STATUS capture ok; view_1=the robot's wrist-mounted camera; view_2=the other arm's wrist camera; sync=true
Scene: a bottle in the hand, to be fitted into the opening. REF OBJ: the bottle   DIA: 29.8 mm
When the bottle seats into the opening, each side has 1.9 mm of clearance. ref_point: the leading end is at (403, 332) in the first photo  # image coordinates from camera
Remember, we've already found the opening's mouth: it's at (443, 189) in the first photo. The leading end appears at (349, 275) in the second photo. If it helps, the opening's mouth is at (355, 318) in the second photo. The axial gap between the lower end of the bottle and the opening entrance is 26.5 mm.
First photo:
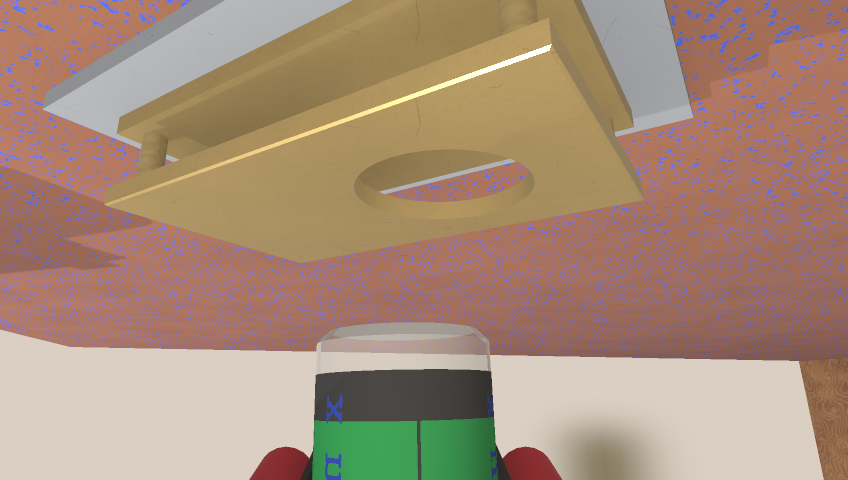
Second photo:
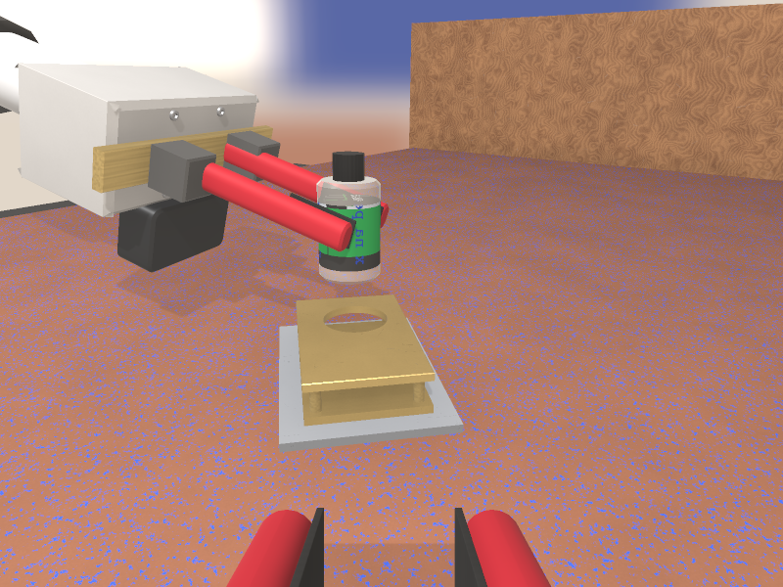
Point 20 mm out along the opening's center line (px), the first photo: (445, 294)
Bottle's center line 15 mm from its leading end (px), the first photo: (404, 422)
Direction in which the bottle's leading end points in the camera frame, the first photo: [-0.02, -0.96, 0.29]
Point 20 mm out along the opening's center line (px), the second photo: (354, 282)
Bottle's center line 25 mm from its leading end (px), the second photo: (349, 226)
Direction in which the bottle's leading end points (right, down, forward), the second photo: [-0.01, 0.94, 0.35]
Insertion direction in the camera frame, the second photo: [-0.01, 0.93, 0.37]
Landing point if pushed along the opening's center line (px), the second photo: (350, 324)
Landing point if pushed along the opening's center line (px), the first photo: (403, 192)

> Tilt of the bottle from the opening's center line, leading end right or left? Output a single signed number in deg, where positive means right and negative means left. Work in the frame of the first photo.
-1

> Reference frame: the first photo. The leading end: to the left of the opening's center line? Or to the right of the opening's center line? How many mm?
7.6 mm left

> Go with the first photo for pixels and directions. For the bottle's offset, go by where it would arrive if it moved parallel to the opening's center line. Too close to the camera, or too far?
Too far.

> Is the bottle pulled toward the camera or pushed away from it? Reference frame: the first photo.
pushed

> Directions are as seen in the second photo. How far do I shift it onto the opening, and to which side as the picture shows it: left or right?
2.4 mm to the right
